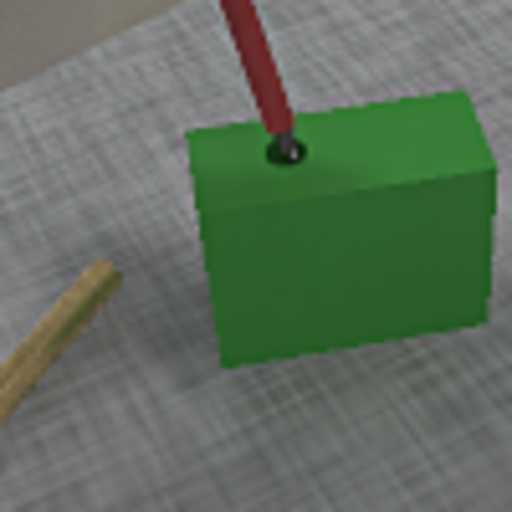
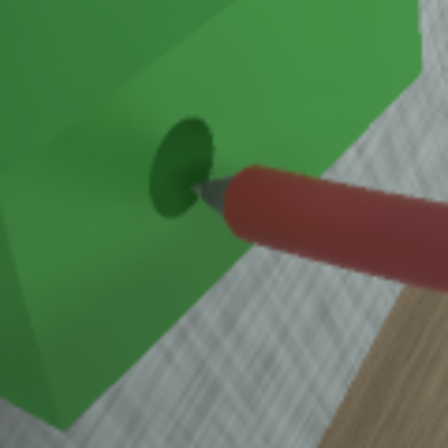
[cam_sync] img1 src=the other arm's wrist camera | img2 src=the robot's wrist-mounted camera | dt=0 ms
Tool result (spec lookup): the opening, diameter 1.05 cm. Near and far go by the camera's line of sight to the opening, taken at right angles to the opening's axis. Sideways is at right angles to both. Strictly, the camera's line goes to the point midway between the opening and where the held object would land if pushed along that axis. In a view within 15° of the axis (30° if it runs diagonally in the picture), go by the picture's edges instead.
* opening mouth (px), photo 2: (182, 168)
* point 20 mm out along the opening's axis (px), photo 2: (364, 235)
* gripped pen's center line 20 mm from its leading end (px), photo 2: (334, 223)
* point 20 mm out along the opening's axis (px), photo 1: (280, 89)
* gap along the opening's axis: 0 mm
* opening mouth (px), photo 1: (286, 152)
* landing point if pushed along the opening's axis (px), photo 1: (292, 159)
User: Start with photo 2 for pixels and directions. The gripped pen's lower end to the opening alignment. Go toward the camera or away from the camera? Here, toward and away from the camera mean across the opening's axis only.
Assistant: toward
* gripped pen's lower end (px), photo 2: (195, 188)
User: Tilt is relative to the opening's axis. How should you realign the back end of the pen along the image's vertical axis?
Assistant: Tilt it down
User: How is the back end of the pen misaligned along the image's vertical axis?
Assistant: Tilted up
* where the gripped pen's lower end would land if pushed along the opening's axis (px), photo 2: (193, 187)
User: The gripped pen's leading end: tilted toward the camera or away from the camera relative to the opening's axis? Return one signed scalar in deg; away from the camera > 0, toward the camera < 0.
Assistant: 21
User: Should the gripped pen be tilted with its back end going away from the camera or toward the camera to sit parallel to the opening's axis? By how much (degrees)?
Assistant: away, 21°
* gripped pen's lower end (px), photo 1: (292, 159)
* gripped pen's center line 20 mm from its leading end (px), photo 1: (266, 86)
